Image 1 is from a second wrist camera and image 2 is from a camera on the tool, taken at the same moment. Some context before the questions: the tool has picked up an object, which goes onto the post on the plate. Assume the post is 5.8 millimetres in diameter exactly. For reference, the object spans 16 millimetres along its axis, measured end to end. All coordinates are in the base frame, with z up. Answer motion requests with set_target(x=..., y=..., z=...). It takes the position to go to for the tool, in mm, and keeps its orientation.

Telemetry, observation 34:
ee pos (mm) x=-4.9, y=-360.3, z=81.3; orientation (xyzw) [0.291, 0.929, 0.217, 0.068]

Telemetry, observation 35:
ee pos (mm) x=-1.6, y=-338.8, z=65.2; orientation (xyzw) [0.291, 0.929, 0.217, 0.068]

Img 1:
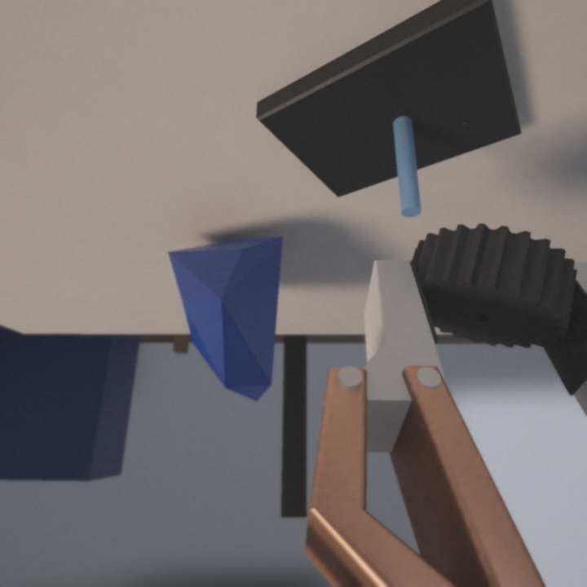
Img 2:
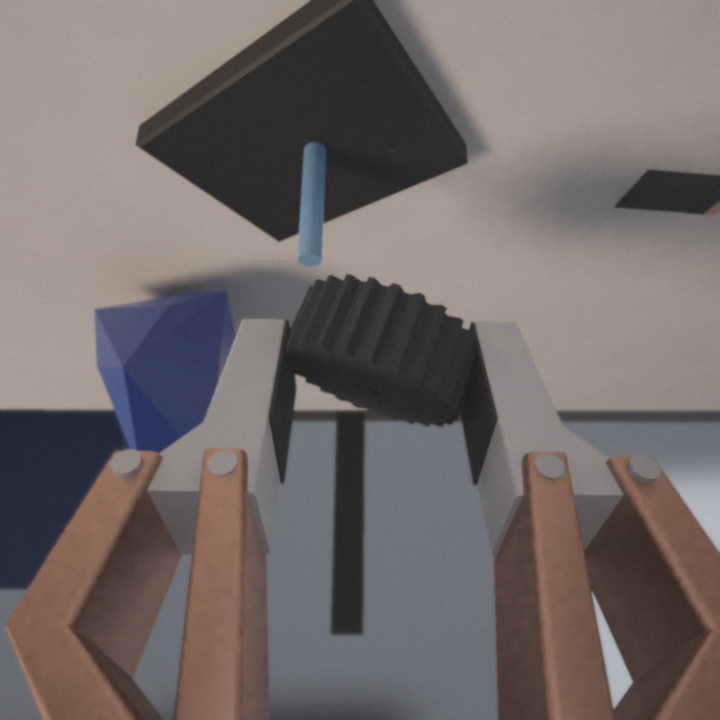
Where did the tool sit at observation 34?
x=-4.9, y=-360.3, z=81.3
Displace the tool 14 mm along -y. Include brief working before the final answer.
Now at x=-1.6, y=-338.8, z=65.2
Move by x=0.0, y=-14.0, z=0.0
x: -1.6 + 0.0 = -1.6
y: -338.8 - 14.0 = -352.8
z: 65.2 + 0.0 = 65.2
Answer: set_target(x=-1.6, y=-352.8, z=65.2)
